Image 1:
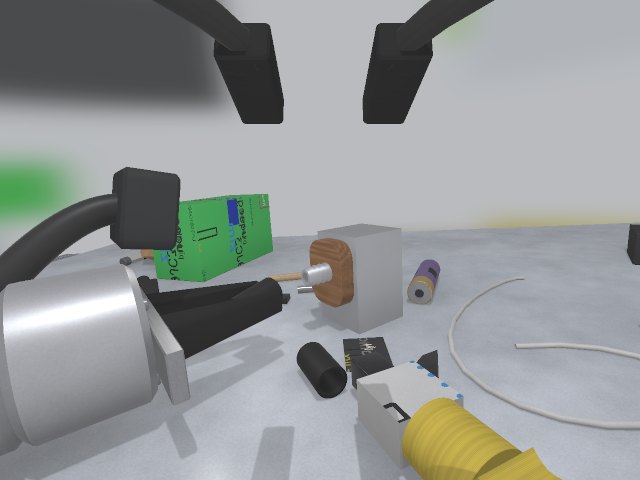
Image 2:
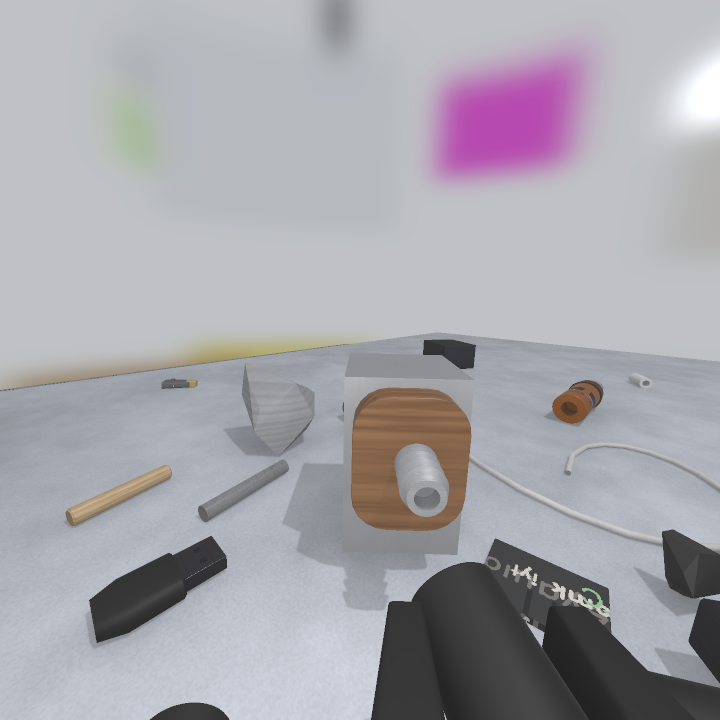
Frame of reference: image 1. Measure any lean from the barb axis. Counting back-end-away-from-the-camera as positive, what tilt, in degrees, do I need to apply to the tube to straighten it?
11 degrees

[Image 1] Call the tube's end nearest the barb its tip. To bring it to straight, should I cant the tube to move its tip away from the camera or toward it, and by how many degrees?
Tip toward the camera, 11°

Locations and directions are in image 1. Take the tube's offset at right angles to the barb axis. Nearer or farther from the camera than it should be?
farther

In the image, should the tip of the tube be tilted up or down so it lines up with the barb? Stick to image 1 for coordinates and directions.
down

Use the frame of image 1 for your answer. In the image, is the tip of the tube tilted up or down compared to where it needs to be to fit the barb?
up

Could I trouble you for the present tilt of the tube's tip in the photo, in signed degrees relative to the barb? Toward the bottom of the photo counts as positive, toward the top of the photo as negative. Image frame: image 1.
-15°

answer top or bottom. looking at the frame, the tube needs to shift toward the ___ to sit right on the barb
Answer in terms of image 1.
top

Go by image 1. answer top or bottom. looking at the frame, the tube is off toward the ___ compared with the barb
bottom
